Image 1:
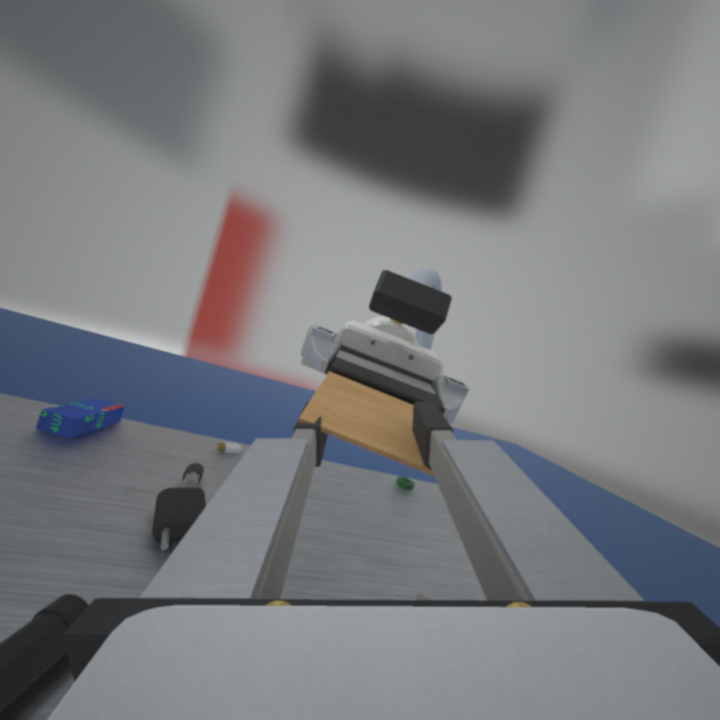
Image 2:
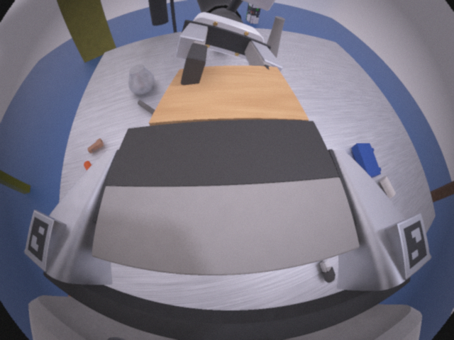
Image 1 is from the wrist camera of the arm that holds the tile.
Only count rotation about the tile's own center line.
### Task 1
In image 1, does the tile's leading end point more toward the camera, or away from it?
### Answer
away
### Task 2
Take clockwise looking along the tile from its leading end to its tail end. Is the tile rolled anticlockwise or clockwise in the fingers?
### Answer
anticlockwise
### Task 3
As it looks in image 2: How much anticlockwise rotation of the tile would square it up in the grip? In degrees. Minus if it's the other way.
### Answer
-20.9
